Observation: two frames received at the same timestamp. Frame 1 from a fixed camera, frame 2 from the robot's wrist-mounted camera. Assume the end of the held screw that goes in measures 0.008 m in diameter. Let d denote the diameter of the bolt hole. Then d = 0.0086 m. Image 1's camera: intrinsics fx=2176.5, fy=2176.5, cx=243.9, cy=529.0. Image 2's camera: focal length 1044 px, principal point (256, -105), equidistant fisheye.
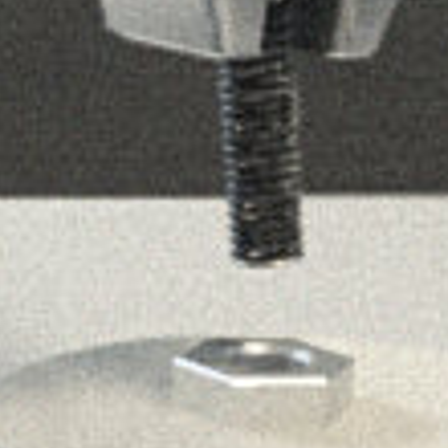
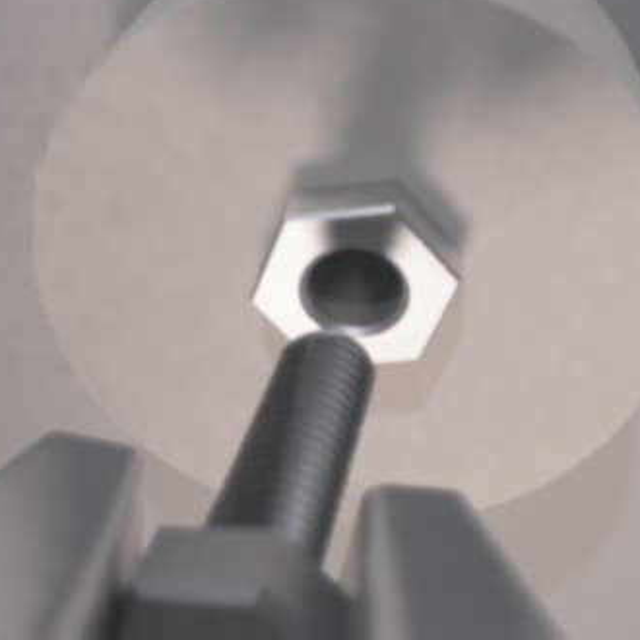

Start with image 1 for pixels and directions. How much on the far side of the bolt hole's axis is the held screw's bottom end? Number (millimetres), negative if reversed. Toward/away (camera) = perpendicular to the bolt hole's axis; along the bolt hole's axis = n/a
-1.0
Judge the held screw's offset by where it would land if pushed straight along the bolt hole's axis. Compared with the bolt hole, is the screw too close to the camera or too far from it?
Too close
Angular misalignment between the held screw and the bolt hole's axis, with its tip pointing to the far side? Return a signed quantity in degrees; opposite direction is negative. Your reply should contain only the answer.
1
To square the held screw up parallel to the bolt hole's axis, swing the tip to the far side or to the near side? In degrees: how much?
near side, 1°
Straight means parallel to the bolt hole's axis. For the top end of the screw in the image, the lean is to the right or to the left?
left
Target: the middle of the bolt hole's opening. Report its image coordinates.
(264, 357)
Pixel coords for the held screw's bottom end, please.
(267, 259)
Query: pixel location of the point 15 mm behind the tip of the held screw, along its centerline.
(259, 110)
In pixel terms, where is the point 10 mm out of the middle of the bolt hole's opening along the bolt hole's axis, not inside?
(269, 261)
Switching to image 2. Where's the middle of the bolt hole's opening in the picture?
(353, 293)
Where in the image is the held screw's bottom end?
(327, 368)
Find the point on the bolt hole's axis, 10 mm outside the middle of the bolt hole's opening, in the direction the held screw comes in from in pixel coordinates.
(341, 362)
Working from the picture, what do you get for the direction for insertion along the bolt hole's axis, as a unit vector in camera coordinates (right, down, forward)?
[0.18, -0.22, 0.96]
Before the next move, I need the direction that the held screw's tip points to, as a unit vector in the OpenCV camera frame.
[0.25, -0.14, 0.96]
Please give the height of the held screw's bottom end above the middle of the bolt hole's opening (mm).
10.5 mm
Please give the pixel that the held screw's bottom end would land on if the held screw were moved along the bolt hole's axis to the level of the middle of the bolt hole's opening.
(342, 295)
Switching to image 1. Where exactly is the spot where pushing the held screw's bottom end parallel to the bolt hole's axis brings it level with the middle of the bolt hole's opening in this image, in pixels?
(262, 359)
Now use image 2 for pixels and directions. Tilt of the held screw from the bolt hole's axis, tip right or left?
right
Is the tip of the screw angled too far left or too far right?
Too far right
